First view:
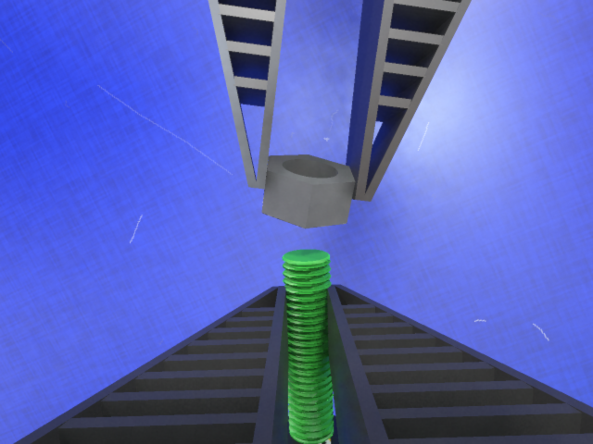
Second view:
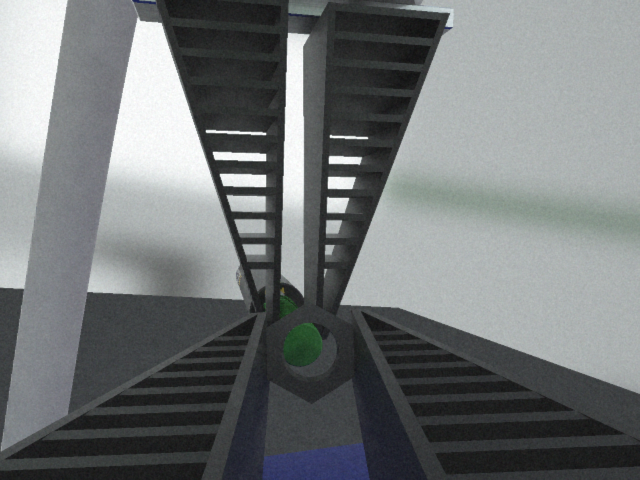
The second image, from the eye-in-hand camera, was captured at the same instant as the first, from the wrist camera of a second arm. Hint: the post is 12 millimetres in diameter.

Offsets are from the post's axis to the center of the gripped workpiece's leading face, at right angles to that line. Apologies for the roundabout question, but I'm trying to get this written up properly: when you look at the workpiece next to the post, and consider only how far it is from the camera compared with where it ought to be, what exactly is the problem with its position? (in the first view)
It's too close to the camera

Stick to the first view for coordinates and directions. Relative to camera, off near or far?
Near

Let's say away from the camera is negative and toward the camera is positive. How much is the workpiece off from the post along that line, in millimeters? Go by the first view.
+1.9 mm

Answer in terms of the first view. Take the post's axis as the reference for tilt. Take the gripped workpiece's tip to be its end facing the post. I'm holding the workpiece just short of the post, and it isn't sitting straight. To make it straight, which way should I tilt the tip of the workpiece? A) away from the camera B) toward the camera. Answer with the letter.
B

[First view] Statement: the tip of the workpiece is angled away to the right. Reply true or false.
false
